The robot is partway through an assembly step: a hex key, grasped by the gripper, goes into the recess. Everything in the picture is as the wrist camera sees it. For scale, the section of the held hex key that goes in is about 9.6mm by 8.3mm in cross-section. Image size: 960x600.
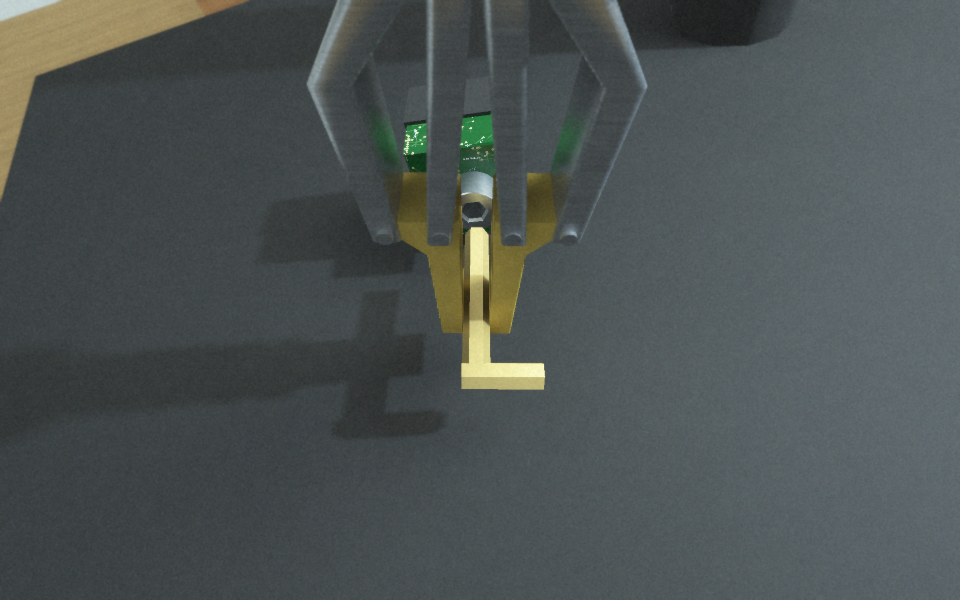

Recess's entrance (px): (473, 212)
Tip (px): (476, 233)
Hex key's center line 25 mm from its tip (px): (476, 282)
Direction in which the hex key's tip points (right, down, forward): [0.00, -0.82, 0.57]
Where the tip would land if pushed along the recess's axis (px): (476, 217)
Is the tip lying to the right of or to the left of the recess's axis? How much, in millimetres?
1 mm right
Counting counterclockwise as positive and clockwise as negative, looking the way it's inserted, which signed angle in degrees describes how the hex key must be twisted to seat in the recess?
9°
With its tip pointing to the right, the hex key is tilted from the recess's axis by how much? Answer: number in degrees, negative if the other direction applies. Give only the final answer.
0
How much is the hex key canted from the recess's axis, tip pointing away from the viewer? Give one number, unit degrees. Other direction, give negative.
0
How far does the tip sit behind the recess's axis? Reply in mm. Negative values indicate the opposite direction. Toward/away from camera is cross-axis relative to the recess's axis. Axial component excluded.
3
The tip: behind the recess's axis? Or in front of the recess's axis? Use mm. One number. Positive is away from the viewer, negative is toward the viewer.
3
